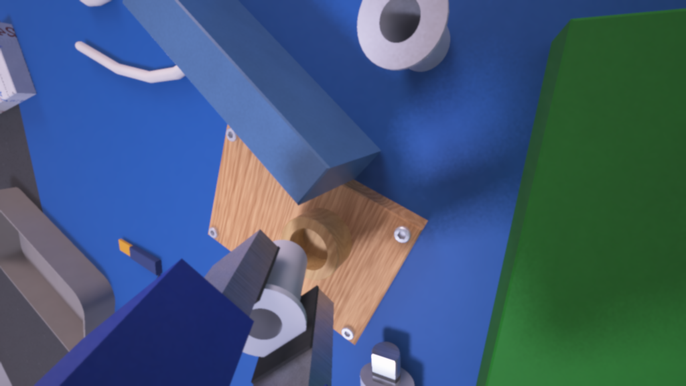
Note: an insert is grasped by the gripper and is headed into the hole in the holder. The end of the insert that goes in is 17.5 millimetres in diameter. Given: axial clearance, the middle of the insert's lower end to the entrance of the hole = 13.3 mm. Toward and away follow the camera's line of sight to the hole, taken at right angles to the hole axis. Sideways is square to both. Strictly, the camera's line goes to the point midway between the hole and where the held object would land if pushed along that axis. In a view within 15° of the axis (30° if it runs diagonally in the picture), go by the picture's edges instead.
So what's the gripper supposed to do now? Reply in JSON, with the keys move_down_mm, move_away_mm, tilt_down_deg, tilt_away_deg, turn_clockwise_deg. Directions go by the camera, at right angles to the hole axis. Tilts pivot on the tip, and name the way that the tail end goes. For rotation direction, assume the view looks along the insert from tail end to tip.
{"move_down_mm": 2.0, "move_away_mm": -0.6, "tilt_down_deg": -20, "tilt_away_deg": 18, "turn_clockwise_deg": 0}
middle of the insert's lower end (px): (283, 260)
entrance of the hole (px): (307, 249)
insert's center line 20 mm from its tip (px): (271, 297)
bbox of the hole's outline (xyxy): [289, 228, 327, 270]
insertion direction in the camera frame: [0.45, -0.26, 0.85]
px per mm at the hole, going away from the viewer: 1.8
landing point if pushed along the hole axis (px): (304, 246)
